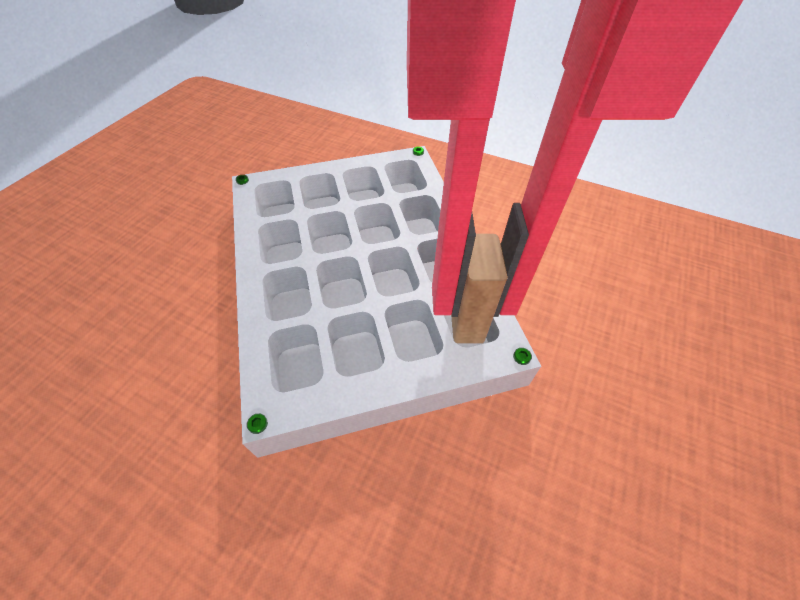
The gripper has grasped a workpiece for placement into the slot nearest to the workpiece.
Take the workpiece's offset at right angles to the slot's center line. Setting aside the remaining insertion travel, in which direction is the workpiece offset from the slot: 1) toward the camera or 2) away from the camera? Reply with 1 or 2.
1
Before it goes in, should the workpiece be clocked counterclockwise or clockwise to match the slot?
counterclockwise
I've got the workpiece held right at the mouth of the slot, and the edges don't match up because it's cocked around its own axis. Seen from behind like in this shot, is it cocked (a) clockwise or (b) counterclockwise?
a
